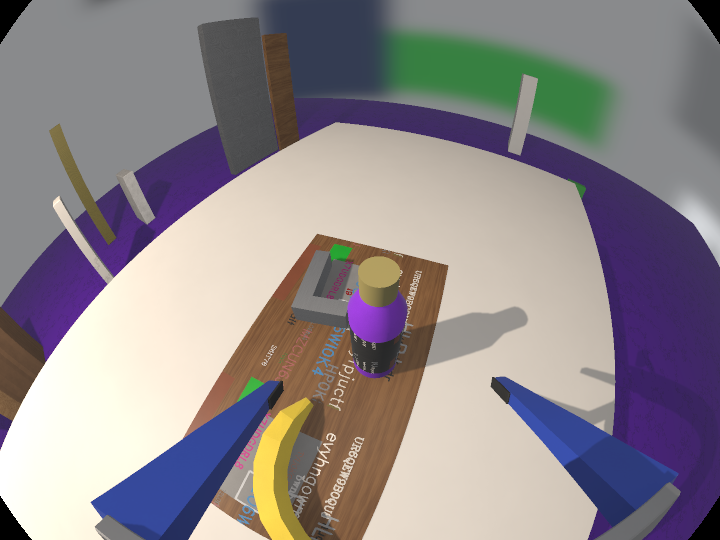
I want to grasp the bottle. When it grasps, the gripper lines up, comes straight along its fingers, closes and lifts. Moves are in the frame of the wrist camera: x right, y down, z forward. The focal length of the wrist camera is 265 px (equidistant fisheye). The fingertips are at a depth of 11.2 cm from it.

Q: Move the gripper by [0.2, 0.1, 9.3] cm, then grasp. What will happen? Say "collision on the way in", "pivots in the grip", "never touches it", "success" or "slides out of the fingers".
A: slides out of the fingers

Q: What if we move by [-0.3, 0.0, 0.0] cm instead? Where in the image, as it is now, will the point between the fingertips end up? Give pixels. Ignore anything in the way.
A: [383, 389]

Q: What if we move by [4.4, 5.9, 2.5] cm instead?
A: [450, 446]

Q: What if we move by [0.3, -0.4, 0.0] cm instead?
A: [396, 382]

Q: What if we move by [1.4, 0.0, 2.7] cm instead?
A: [410, 368]

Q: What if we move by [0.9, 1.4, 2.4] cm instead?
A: [400, 393]

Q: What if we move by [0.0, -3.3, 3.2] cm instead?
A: [385, 308]

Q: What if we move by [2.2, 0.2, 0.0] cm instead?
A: [436, 390]

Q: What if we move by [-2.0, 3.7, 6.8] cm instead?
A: [351, 394]
